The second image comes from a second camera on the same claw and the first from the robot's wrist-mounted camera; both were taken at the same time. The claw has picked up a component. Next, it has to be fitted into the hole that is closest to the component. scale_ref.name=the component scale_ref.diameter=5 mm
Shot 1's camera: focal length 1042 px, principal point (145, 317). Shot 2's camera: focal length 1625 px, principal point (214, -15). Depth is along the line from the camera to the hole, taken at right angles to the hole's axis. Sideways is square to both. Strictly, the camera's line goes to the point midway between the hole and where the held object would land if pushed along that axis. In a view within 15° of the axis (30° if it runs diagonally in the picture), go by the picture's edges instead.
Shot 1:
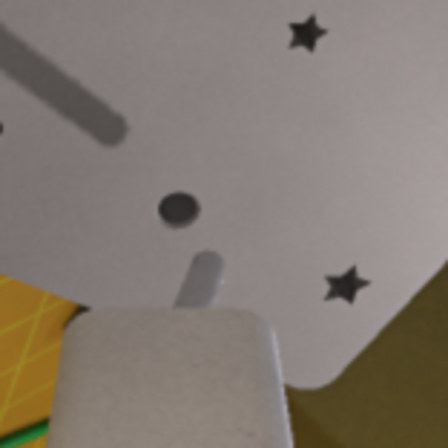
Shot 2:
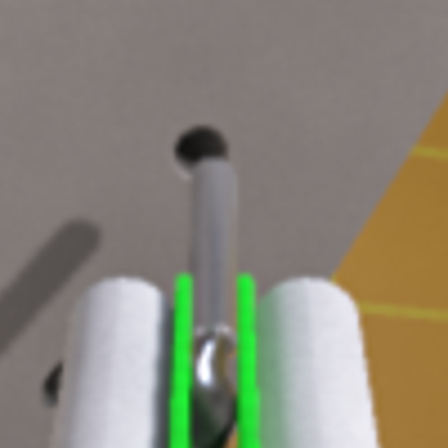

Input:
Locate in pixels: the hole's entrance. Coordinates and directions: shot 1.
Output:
(177, 210)
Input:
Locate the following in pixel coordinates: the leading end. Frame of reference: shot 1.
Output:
(209, 264)
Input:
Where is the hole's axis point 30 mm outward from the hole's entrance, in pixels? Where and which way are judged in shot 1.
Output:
(206, 347)
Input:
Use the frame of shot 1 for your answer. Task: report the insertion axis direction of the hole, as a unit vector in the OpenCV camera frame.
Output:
[-0.10, -0.66, 0.74]
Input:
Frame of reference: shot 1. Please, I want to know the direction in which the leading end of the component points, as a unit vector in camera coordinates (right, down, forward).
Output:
[0.24, -0.52, 0.82]
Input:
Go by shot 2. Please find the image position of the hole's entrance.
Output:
(199, 153)
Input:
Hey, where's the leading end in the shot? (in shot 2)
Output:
(213, 172)
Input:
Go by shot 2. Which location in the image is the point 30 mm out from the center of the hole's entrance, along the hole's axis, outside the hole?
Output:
(246, 252)
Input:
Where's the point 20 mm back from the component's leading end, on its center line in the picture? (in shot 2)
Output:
(213, 302)
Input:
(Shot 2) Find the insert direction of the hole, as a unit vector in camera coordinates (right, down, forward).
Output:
[-0.17, -0.23, 0.96]
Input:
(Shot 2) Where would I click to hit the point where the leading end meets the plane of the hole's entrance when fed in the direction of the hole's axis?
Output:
(193, 131)
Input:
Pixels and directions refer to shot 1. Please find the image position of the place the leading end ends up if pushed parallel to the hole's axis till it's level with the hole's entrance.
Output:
(195, 205)
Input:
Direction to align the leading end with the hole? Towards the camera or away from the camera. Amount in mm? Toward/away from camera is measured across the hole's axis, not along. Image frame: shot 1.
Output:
0 mm
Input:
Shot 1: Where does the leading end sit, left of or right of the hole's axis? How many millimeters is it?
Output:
3 mm right
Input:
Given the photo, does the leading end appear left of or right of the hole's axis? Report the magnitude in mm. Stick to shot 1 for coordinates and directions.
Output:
3 mm right
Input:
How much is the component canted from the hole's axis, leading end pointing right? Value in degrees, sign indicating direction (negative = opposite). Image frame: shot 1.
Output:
+17.0
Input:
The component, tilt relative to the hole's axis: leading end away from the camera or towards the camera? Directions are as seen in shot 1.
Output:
Away
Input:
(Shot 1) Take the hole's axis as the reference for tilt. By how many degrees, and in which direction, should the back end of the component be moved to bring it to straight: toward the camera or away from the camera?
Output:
13.4°, away from the camera
